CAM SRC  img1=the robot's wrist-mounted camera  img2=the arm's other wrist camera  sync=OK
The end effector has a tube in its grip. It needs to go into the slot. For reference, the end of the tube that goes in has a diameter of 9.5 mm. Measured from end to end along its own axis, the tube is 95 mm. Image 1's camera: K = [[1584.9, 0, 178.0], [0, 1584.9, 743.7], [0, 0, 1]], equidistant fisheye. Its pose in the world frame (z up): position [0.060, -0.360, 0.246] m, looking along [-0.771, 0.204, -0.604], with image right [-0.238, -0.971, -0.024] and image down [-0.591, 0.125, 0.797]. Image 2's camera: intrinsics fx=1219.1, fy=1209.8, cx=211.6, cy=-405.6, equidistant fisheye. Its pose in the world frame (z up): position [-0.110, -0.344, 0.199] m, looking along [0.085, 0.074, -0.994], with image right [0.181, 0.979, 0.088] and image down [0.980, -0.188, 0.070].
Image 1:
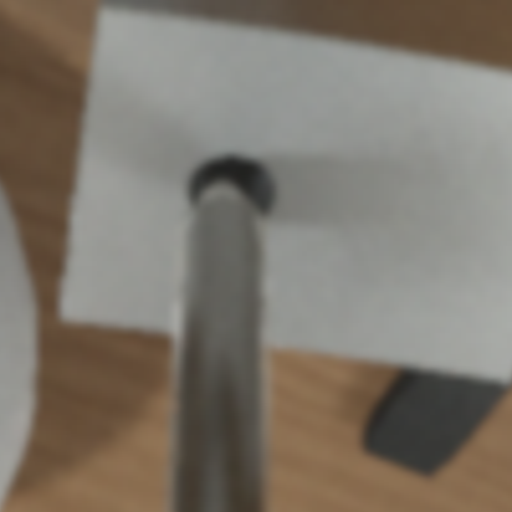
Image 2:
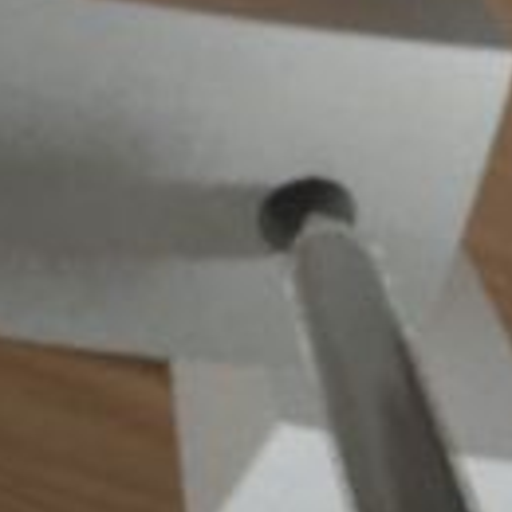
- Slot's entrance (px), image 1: (232, 192)
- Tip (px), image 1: (222, 189)
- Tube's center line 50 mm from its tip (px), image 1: (219, 492)
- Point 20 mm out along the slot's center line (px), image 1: (232, 296)
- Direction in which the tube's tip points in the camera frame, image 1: [0.03, -0.80, 0.60]
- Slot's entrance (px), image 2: (307, 217)
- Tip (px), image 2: (317, 221)
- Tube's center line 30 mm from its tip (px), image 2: (378, 408)
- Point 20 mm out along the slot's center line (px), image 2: (343, 333)
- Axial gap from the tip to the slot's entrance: 0.2 mm
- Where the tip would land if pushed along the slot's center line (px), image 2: (317, 220)
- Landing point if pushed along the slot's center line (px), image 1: (222, 188)
